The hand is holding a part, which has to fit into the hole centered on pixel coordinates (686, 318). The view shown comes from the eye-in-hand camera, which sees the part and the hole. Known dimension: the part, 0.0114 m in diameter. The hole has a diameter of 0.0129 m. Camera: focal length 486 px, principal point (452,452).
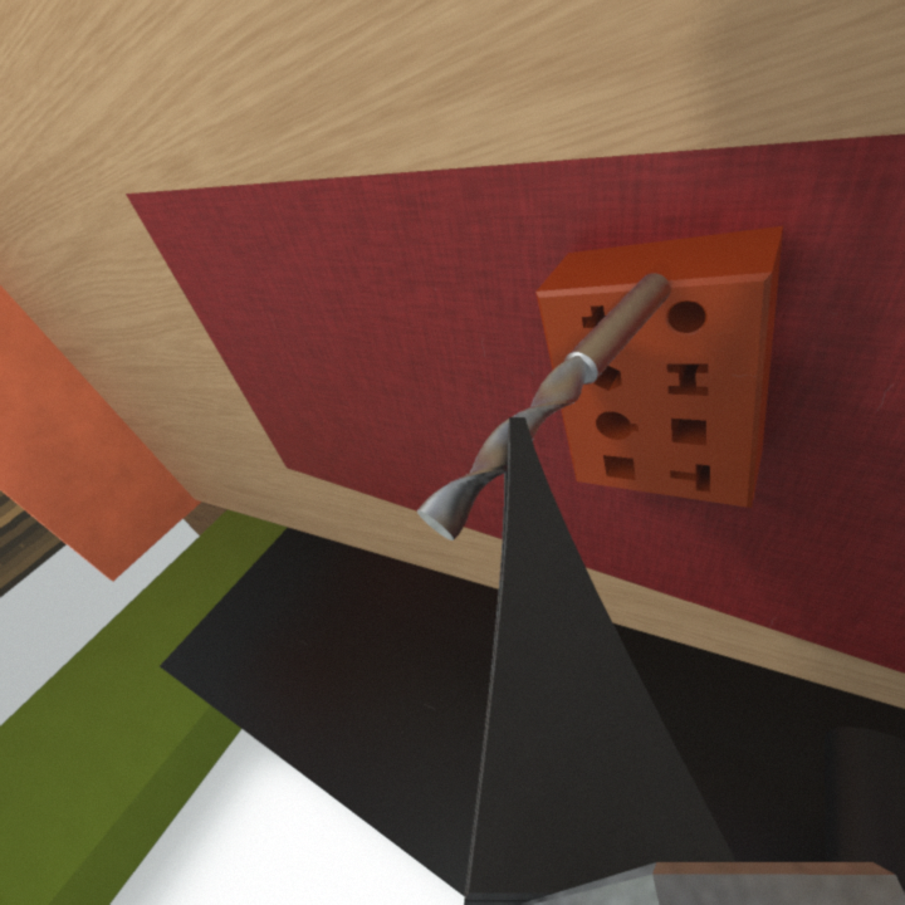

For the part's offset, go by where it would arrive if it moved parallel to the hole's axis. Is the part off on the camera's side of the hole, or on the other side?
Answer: the camera's side

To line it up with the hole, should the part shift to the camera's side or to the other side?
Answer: the other side

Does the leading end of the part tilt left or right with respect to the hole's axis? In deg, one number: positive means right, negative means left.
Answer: 9

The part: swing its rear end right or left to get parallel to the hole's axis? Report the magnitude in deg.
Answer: Right, 9°

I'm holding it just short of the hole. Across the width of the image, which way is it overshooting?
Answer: To the left.

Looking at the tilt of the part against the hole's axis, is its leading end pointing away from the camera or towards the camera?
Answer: Towards

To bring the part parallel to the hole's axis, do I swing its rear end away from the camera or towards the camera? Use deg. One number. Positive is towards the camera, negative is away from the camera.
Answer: 4
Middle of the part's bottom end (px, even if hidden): (655,287)
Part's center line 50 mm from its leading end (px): (587,361)
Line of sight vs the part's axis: 33°
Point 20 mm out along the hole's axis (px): (673,347)
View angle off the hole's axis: 30°
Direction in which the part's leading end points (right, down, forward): [0.62, -0.62, 0.48]
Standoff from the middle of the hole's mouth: 2.7 mm
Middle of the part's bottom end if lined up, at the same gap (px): (684,321)
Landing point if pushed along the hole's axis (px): (657,283)
